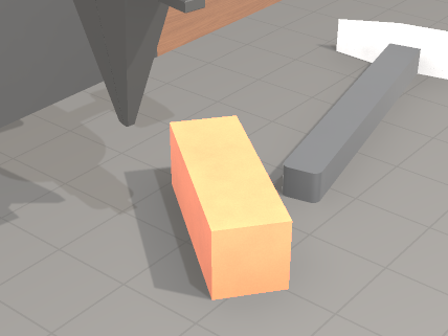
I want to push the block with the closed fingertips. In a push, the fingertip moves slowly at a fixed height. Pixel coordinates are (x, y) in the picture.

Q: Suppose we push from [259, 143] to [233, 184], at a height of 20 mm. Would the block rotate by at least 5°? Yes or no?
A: Yes
